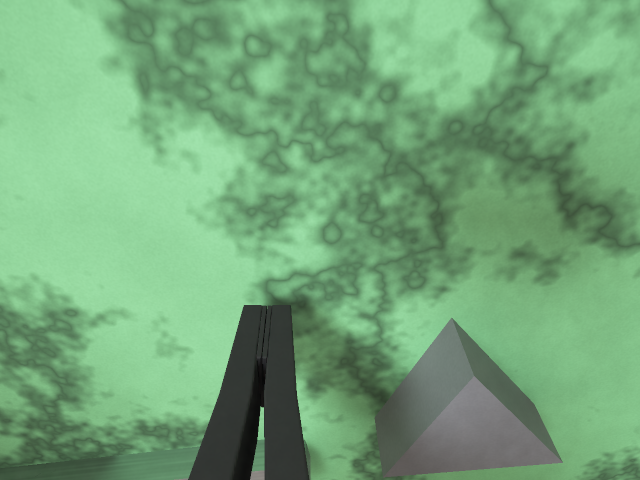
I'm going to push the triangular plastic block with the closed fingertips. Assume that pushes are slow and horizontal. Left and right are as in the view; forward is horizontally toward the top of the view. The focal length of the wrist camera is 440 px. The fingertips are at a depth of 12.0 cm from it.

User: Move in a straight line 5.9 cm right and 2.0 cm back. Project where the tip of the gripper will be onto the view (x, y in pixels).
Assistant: (469, 373)

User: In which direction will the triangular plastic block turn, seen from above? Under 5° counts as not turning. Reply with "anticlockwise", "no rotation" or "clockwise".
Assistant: clockwise

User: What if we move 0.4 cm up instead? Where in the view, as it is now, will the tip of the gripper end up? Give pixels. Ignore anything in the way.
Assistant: (267, 341)
